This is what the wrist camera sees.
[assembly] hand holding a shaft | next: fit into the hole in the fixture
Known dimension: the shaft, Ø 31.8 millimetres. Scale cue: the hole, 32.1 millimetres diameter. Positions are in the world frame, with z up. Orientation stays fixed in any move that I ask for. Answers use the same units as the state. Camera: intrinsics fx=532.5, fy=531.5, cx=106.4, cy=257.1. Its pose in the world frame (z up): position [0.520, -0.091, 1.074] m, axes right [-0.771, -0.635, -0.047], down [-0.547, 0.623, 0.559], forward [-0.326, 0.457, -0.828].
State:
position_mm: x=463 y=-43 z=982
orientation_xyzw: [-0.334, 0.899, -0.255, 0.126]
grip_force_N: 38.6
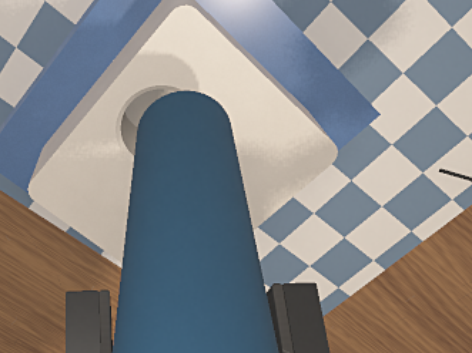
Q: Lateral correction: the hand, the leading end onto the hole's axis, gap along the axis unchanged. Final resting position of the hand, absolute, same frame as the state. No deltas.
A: x=460 y=-30 z=982
